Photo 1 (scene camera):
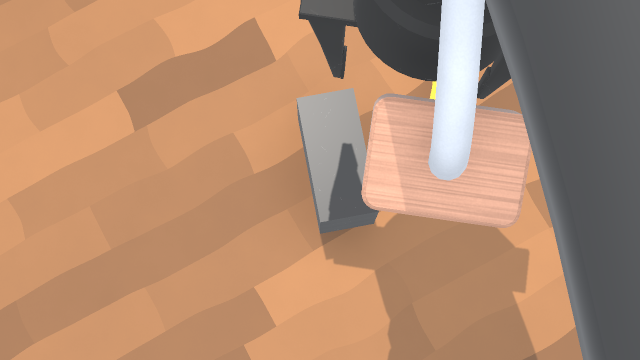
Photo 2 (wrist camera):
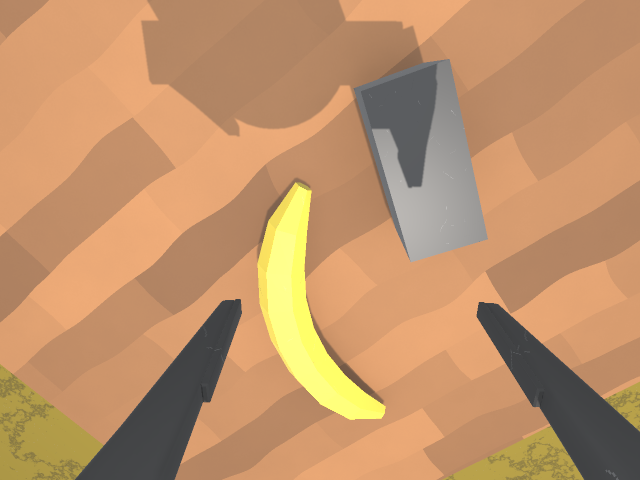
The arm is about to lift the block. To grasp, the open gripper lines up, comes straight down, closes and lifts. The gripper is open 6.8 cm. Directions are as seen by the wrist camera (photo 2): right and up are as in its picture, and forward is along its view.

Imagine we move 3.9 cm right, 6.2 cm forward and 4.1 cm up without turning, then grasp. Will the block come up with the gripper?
Yes

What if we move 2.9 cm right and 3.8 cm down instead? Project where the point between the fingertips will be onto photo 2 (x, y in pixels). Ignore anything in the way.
[457, 438]

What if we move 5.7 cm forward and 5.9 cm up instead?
[346, 147]

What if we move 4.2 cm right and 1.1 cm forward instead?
[489, 301]

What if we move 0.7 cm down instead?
[358, 331]

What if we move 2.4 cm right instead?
[440, 307]

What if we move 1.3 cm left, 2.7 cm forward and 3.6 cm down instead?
[315, 395]
